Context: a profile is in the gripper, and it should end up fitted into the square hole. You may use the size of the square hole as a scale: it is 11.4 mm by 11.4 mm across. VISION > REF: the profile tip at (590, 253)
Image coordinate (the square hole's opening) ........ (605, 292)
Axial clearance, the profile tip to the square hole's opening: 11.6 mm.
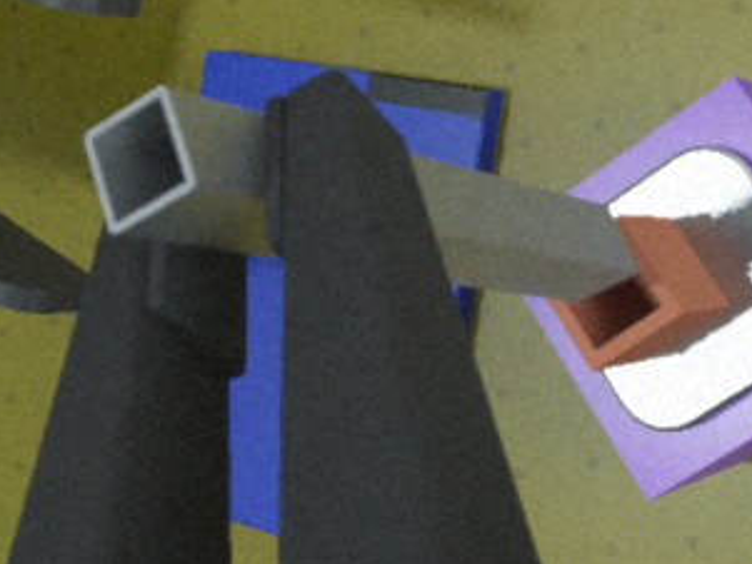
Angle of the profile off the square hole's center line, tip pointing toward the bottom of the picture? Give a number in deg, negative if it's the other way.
5
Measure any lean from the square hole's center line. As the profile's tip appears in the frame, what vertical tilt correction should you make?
Tip tilted up
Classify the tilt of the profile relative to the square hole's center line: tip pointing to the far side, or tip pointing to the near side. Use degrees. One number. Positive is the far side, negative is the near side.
-3
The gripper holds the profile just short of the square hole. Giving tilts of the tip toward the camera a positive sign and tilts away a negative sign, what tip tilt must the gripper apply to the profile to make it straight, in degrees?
-3°
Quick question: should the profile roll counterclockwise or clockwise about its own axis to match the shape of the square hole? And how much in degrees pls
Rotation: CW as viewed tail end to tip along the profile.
counterclockwise, 8 deg
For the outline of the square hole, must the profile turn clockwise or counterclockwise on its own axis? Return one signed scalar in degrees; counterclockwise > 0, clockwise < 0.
8
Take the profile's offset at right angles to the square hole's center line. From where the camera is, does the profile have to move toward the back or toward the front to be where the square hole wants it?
back
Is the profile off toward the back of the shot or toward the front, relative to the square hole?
Toward the front
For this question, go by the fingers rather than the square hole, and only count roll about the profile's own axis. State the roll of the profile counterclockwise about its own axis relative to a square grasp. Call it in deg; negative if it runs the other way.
0
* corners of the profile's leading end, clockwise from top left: (544, 235), (607, 203), (638, 273), (573, 304)
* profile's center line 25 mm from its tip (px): (504, 235)
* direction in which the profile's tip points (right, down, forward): [0.59, 0.22, 0.77]
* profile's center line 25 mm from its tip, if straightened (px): (516, 255)
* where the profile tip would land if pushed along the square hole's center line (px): (620, 253)
